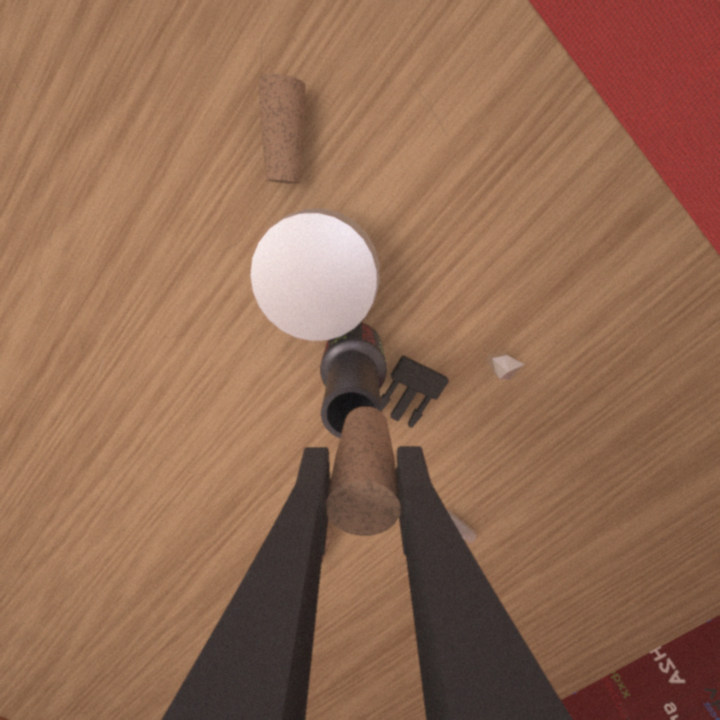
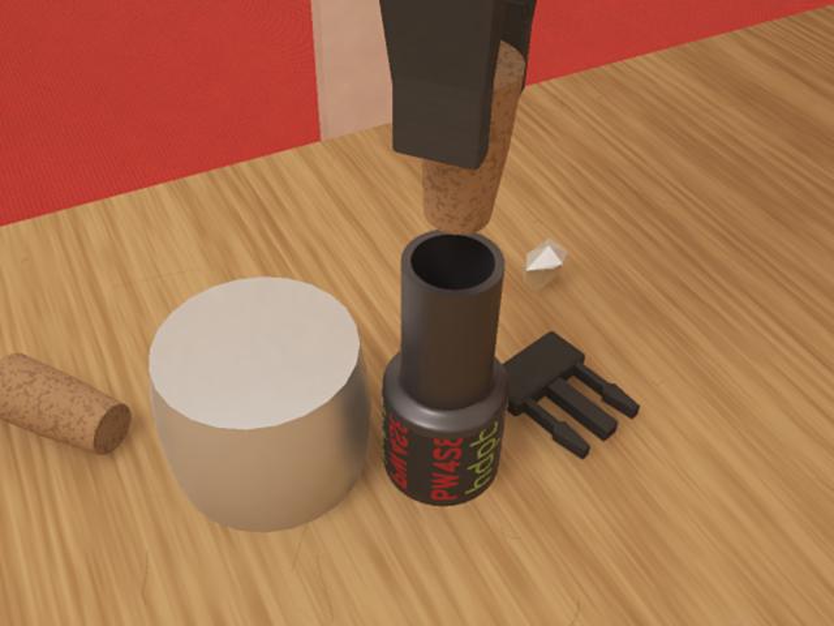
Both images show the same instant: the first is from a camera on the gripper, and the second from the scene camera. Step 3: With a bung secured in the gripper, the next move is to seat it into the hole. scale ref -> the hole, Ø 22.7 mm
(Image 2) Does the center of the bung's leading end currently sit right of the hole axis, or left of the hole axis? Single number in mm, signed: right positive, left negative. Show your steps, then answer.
Leading end at (457, 211), hole at (452, 261)
Gap along the axis ≈ 11.4 mm
Pushed straight in, it lands at (455, 245)
Its miss has a component of 1.5 px right
Scale that way ≈ 3.71 px/mm
Offset = 1.5 / 3.71 = 0.4 mm
Answer: 0.4
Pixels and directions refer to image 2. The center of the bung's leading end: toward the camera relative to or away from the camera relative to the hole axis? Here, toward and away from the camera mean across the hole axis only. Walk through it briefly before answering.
Image 2: leading end at (457, 211), hole at (452, 261)
Image 1: leading end at (366, 424), hole at (351, 414)
Let g be the gap along the axis, d the offset away from image 2's camera, and s the offset to the right in image 2
s ≈ 0.4 mm
In image 2 it looks 13.0 mm out along the axis: 0.76 g + 0.65 d = 13.0
In image 1 it looks 6.4 mm across the axis (right is positive): 0.94 d + 0.34 s = 6.4
Solving: g = 11.4 mm, d = 6.7 mm
Answer: Away
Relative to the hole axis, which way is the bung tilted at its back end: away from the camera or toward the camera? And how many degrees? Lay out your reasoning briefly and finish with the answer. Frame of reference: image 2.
Leading end at (457, 211)
10 mm back along its center line: (460, 181)
If it were straight, that would be at (459, 180)
The difference has a component of 1.2 px toward the camera
At about 2.31 px/mm, that's 1.2 / 2.31 = 0.5 mm
Its back end leans asin(0.5 / 10) = 3° that way, so its leading end points away from the camera
Answer: Toward, 3°
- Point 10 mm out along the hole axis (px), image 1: (350, 426)
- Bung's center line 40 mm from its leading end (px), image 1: (363, 497)
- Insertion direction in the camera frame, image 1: [0.00, -0.37, 0.93]
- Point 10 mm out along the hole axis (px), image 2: (454, 231)
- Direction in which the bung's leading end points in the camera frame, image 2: [-0.05, 0.67, 0.74]
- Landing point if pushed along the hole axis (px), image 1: (365, 411)
